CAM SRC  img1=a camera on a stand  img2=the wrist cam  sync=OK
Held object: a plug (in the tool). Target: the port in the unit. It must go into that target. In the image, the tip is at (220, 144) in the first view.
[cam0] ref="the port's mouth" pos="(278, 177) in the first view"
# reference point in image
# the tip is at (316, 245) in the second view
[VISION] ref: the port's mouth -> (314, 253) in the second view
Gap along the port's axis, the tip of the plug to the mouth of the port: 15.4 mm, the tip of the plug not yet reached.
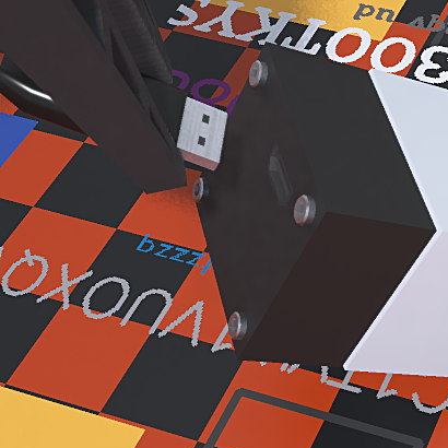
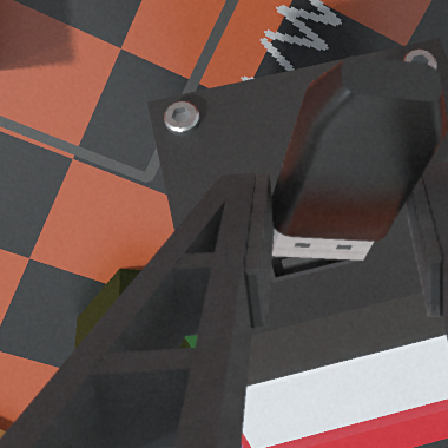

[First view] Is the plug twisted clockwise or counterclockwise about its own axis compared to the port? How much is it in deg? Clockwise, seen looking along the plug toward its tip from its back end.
clockwise, 11°

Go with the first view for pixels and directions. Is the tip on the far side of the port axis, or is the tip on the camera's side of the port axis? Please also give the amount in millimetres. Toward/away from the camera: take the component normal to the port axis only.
camera's side, 4 mm

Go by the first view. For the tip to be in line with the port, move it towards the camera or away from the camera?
away

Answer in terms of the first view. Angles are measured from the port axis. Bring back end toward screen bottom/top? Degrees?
Toward screen bottom, 10°

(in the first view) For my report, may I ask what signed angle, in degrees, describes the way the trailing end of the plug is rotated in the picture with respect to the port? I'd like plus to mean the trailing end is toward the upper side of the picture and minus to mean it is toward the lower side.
+10°

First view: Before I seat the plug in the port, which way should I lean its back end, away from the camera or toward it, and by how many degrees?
Toward the camera, by 11 degrees.

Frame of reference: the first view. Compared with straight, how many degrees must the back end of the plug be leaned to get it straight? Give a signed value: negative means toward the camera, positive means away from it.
-11°
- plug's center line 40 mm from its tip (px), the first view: (10, 63)
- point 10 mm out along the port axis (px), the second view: (310, 227)
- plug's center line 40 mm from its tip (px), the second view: (388, 86)
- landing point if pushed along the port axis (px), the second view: (321, 283)
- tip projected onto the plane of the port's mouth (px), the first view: (289, 158)

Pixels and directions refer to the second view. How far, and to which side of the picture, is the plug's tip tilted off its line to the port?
15° to the left

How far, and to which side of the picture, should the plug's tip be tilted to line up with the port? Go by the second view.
15° to the right

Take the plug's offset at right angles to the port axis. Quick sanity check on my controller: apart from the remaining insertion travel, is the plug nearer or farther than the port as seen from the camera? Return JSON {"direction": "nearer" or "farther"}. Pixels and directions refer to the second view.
{"direction": "nearer"}

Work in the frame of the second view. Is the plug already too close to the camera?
Yes
